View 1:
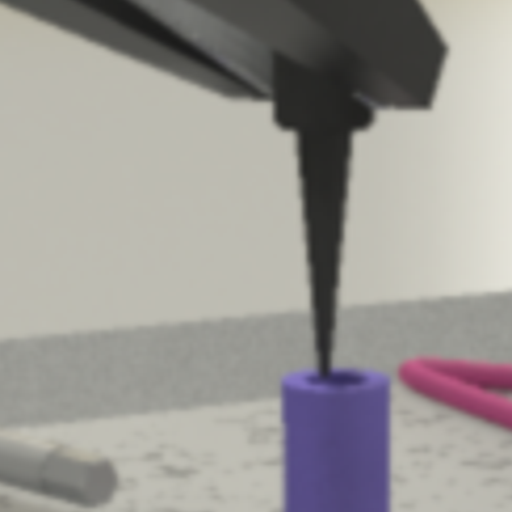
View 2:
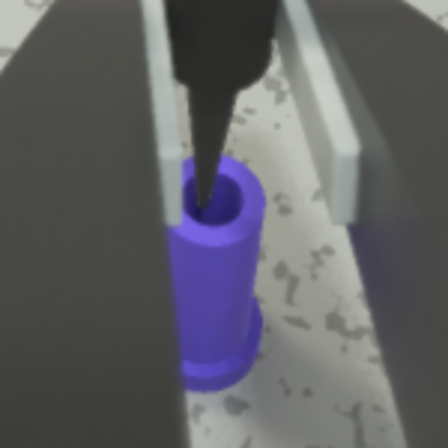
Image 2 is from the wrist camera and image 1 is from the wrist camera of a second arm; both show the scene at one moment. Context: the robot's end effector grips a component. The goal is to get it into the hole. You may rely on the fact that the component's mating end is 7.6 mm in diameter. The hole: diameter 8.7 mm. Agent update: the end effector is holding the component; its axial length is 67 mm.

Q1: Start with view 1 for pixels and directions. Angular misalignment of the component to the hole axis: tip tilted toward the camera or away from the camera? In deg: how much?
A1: 0°
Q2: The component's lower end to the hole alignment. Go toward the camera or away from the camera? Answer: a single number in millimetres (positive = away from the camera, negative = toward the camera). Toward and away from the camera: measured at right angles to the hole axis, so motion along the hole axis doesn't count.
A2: 0
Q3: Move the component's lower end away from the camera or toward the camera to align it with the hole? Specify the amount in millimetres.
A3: 0 mm
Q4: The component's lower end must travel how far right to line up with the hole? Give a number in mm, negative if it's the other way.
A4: +2
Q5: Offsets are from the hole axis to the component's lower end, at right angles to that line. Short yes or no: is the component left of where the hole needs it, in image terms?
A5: Yes
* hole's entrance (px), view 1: (336, 379)
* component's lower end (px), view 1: (324, 378)
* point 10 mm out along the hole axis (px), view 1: (336, 303)
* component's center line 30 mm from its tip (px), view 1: (324, 145)
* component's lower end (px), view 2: (203, 204)
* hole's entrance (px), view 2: (212, 198)
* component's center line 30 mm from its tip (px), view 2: (214, 65)
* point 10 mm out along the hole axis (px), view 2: (215, 156)
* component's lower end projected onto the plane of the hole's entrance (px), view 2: (203, 205)
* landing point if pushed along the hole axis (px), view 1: (324, 379)
